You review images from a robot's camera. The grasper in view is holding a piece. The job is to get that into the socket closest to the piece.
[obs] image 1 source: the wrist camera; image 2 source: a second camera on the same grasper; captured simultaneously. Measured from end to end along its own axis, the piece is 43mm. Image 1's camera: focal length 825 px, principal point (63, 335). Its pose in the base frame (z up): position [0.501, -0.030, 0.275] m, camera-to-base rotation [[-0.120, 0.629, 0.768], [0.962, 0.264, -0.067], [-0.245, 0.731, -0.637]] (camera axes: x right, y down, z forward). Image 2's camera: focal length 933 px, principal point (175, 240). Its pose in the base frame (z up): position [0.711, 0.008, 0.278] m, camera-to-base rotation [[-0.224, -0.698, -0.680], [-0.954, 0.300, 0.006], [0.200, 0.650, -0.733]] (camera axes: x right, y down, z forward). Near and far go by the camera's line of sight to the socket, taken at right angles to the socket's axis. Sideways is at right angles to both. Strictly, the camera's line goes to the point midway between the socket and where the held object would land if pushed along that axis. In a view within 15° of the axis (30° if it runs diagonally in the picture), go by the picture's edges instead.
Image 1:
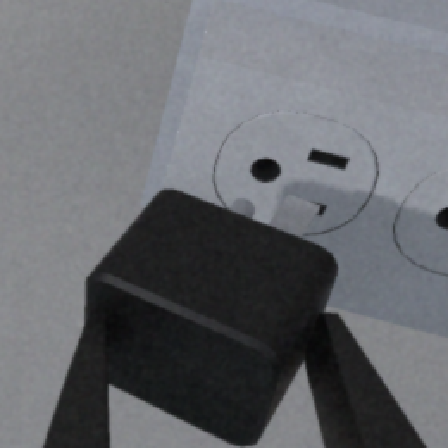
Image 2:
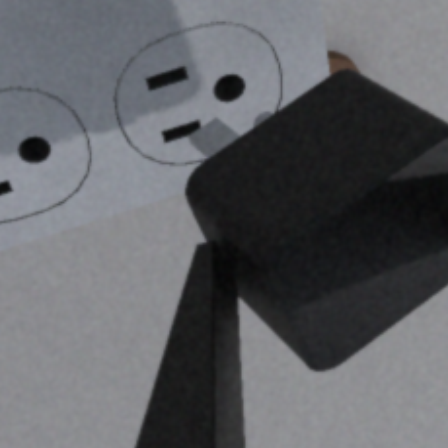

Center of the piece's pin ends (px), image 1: (272, 217)
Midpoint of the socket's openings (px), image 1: (293, 177)
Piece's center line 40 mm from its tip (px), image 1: (179, 353)
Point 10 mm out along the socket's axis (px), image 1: (289, 207)
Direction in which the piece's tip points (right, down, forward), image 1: [0.53, -0.66, 0.53]
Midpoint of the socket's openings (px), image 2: (200, 97)
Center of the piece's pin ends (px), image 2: (236, 140)
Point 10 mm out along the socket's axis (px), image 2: (212, 126)
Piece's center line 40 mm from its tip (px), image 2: (374, 247)
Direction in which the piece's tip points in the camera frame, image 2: [-0.46, -0.48, 0.75]
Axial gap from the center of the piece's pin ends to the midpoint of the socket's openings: 15.1 mm
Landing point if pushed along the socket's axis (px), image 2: (217, 95)
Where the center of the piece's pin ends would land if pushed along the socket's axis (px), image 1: (278, 170)
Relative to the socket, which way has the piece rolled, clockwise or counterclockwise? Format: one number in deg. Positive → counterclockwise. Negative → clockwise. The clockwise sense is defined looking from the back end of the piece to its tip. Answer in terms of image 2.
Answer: +7
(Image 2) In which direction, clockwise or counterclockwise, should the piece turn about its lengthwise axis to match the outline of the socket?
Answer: Clockwise
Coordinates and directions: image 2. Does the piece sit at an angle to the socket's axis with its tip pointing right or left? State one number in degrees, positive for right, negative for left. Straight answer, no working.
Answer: -18
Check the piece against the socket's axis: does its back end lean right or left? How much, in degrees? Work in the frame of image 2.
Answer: Right, 18°
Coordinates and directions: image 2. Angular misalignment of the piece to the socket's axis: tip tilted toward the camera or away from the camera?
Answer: Away
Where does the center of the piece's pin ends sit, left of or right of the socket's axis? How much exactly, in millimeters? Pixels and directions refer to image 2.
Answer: Right, 3.2 mm
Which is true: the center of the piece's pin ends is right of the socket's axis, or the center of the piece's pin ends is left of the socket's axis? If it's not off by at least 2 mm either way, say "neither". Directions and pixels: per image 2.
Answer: Right
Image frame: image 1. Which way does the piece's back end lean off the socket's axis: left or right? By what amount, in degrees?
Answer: Left, 18°
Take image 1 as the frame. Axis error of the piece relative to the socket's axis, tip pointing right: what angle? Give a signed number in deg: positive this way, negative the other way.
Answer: +18
